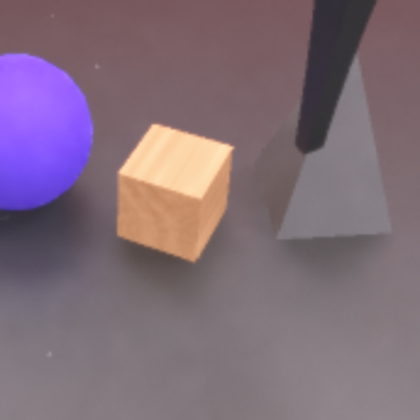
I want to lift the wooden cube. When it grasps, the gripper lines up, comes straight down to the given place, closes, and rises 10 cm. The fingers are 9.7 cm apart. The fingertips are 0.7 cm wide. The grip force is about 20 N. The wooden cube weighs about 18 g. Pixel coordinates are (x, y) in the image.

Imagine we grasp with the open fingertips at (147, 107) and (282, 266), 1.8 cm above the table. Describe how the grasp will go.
It slips out as the fingers close.
